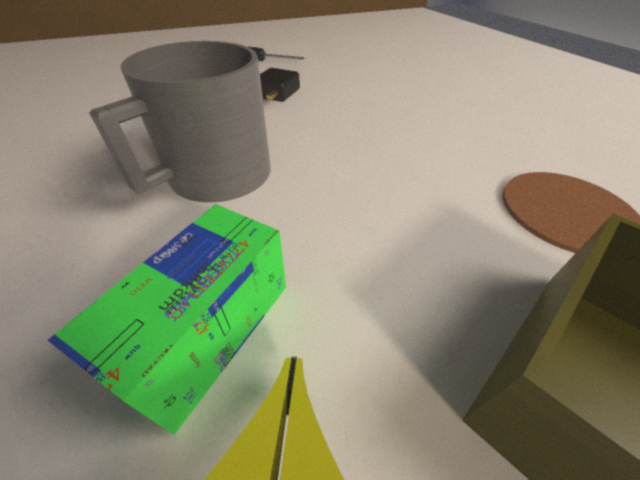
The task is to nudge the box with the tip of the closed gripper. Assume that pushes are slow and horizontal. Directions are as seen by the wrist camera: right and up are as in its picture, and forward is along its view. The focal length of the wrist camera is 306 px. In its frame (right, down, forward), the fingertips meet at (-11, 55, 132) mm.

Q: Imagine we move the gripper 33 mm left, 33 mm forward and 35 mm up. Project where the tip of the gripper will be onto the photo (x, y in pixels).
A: (239, 276)

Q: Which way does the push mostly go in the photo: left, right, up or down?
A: up

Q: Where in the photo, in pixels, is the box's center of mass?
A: (197, 307)

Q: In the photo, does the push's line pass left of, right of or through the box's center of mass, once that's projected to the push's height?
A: Right of it

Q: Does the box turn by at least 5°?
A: Yes
